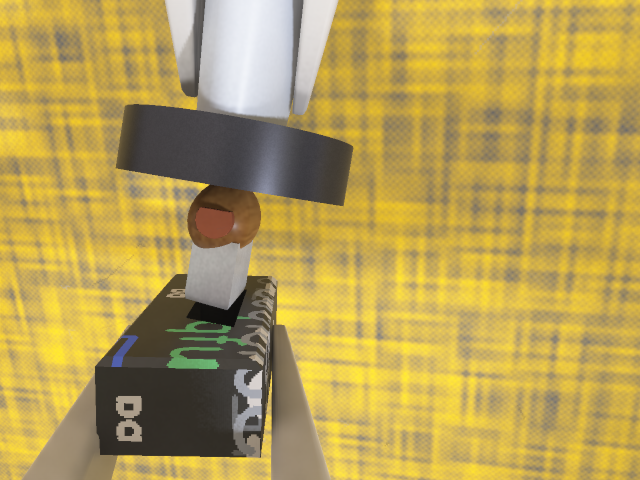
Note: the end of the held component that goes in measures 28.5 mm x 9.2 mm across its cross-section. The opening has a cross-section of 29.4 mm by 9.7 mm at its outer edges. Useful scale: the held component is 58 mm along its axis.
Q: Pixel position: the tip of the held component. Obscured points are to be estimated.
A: (215, 295)
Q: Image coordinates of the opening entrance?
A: (217, 305)
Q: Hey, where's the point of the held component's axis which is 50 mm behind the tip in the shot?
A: (254, 49)
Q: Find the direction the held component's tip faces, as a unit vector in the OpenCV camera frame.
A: [-0.17, 0.98, 0.06]
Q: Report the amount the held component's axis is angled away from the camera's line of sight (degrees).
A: 81°
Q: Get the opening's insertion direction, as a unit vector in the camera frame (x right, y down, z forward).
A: [-0.03, 0.99, 0.16]
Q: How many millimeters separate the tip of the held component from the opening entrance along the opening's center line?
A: 2.1 mm
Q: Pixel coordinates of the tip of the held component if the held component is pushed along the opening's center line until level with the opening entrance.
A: (215, 305)
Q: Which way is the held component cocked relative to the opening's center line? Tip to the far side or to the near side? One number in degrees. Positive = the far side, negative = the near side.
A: -5
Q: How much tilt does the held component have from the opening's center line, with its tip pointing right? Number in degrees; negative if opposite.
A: -9
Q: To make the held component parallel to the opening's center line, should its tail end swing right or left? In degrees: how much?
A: left, 9°
